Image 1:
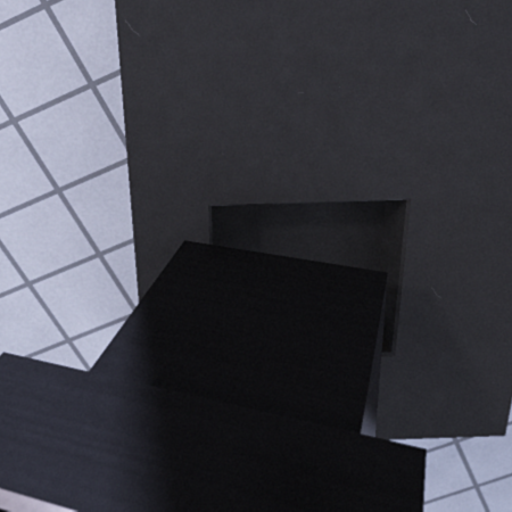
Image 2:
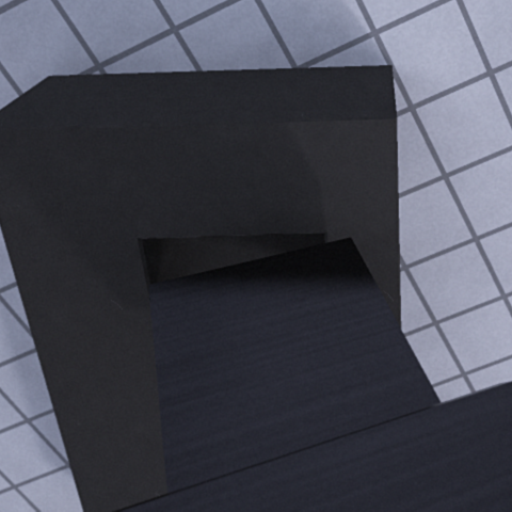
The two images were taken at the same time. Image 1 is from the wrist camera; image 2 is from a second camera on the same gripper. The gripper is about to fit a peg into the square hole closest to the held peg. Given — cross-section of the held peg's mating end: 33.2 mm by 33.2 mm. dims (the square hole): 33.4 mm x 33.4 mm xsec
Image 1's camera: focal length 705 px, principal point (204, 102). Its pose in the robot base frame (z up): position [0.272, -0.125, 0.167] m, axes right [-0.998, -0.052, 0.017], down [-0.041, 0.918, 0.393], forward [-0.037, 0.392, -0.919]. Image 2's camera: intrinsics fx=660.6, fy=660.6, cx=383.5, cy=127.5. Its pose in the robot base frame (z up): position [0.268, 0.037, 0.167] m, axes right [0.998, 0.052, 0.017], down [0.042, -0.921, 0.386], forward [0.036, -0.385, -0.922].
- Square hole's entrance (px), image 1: (306, 284)
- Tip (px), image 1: (279, 343)
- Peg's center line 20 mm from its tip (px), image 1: (247, 428)
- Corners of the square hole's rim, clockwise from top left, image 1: (211, 207), (407, 201), (392, 354), (215, 360)
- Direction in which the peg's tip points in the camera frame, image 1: [0.32, -0.30, 0.90]
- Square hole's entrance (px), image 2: (242, 312)
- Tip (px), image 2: (264, 334)
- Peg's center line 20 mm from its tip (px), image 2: (291, 427)
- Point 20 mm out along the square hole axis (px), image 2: (220, 390)
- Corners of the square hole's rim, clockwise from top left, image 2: (140, 240), (324, 234), (334, 376), (168, 382)
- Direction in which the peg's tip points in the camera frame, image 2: [-0.35, -0.43, 0.83]
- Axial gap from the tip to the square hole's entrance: 10.7 mm
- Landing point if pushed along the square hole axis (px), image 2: (272, 296)
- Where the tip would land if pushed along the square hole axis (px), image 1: (272, 301)
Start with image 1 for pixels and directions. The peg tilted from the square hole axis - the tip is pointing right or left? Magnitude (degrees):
18° right
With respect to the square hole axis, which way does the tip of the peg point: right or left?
Right
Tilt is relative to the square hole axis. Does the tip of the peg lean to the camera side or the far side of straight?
It leans to the far side, by 9°.
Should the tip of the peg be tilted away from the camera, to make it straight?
No
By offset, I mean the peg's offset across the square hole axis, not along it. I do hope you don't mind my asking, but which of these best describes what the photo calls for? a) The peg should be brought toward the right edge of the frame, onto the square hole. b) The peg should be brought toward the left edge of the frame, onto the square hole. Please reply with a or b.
a
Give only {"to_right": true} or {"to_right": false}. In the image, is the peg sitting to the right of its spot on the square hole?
{"to_right": false}
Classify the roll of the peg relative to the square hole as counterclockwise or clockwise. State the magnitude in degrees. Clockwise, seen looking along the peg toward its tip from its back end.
0°
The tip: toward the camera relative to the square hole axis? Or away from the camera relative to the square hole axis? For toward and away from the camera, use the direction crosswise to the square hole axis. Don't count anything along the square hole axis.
Away
